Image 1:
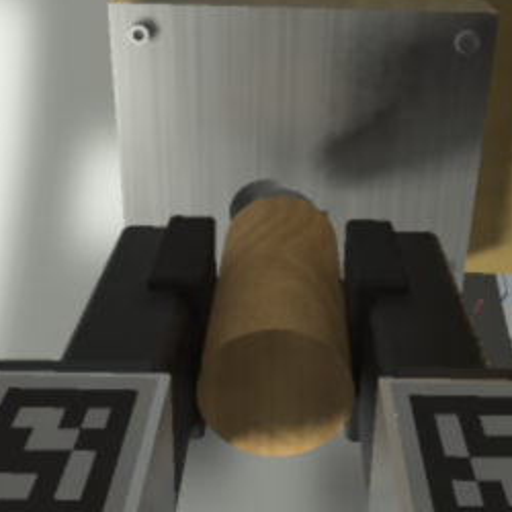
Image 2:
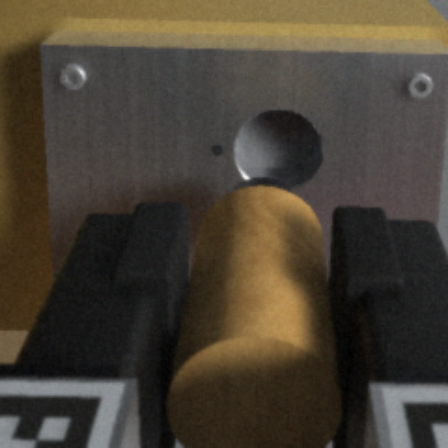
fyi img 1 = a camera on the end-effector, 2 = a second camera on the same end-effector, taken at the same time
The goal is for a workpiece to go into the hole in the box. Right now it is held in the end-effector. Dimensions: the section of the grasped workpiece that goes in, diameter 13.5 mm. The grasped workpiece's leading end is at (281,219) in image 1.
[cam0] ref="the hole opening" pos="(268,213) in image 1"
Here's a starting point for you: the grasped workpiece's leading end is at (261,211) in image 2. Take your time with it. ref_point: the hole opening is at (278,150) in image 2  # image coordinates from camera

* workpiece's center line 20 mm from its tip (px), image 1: (279,295)
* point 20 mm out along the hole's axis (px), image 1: (263,283)
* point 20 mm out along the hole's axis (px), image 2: (279,211)
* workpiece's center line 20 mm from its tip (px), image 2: (258,296)
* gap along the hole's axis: 10.3 mm
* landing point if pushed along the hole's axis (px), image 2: (262,181)
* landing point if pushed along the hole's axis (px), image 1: (283,188)
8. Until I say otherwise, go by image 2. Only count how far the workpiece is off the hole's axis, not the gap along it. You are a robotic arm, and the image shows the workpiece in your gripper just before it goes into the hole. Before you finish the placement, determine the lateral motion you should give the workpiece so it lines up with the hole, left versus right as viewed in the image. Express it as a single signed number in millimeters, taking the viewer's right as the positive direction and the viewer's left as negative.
+2.8 mm
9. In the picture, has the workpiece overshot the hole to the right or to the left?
It has overshot to the left.
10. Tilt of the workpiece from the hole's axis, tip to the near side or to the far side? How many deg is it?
2.5° to the near side
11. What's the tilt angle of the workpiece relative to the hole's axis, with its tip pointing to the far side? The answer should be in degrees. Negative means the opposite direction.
-2.5
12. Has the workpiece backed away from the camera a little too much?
Yes
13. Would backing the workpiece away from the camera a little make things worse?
Yes
